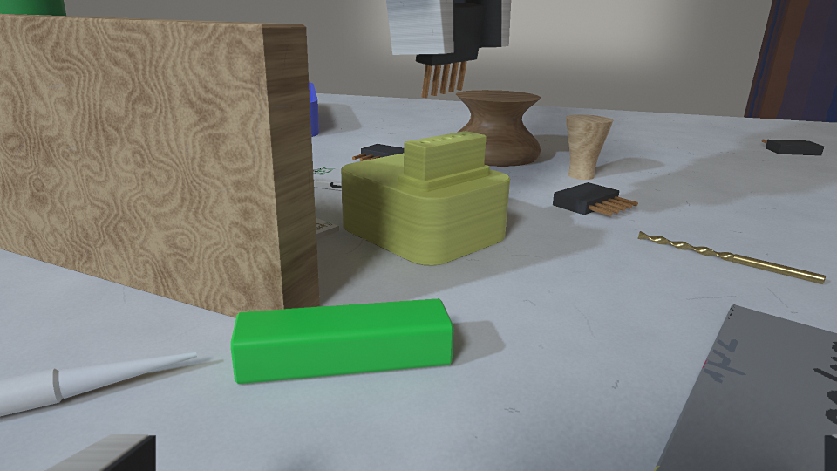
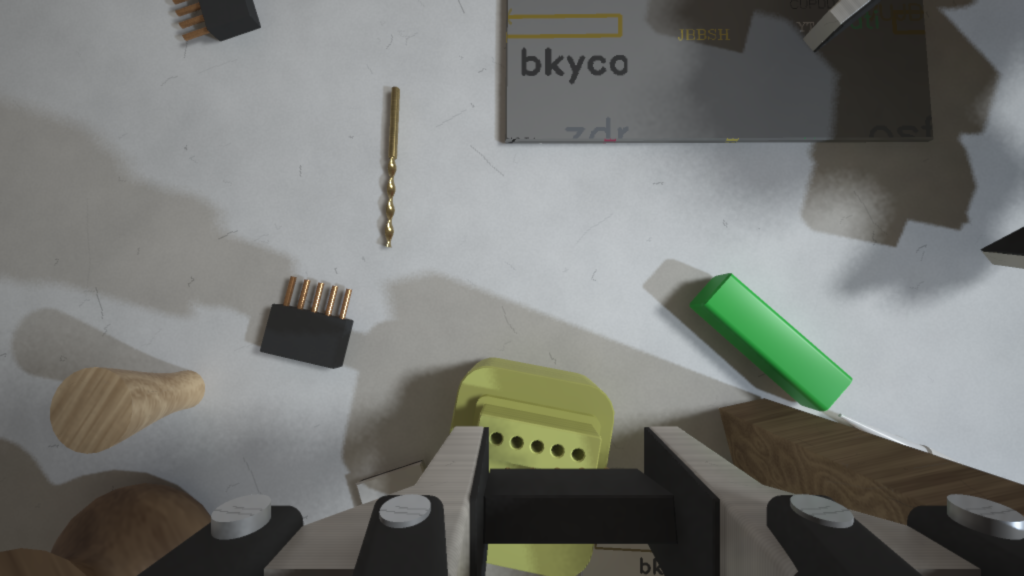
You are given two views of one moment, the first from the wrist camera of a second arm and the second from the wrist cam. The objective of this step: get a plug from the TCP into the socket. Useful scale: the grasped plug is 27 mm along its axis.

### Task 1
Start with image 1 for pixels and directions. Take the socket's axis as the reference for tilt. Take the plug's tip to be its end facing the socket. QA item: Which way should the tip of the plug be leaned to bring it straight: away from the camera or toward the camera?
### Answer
The tip should be leaned 6° toward the camera.
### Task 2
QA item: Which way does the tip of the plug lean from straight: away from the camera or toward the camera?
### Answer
The tip leans 6° away from the camera.
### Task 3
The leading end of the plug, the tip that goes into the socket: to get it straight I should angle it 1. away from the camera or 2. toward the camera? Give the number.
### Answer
2
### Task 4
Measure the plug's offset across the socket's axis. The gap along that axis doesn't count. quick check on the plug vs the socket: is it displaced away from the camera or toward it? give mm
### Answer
toward the camera, 2.9 mm
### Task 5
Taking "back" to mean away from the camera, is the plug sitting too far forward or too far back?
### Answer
too far forward
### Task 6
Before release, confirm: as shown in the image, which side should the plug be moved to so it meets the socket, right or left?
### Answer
Right
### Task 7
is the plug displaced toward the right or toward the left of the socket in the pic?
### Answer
toward the left
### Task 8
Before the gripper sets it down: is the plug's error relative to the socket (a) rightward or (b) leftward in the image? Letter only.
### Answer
b
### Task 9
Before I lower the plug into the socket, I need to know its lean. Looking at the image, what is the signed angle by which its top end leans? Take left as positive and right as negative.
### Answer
-7°
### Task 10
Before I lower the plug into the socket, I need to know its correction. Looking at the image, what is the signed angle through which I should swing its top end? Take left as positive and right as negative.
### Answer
7°
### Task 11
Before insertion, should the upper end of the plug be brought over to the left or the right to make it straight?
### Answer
left
